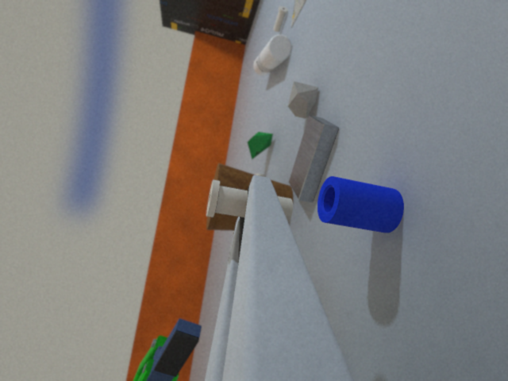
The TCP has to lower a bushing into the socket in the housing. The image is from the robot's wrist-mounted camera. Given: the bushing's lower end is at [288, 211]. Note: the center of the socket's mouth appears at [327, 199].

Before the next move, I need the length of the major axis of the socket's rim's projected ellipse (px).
26 px

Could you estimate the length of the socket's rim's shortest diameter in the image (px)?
11 px

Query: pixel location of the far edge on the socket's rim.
[322, 198]

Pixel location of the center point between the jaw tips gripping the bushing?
[251, 200]

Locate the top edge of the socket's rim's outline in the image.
[329, 186]

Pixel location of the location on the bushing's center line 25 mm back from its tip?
[213, 198]

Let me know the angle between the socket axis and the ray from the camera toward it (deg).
65 deg

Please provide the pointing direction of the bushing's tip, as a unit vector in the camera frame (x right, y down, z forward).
[0.97, 0.18, 0.19]

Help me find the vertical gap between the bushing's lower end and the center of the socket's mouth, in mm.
15 mm

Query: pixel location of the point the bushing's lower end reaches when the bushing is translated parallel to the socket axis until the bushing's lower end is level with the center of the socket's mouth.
[329, 218]

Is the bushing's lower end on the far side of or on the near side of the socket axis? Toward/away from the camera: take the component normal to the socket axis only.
near side

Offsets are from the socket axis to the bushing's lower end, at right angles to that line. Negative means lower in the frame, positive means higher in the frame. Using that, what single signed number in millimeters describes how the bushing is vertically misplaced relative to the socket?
-6 mm

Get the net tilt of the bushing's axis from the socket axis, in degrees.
0 deg
